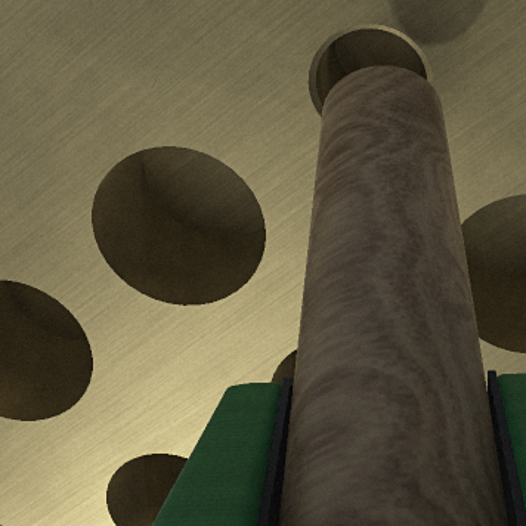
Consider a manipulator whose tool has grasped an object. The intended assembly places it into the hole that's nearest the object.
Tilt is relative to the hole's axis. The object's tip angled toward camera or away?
toward
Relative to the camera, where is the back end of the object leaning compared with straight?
Away from the camera
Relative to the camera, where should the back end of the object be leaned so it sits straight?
Toward the camera
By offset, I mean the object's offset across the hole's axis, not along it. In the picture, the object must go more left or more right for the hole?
More left
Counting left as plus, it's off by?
-3 mm
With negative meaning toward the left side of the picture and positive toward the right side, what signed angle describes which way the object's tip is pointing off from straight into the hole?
-9°
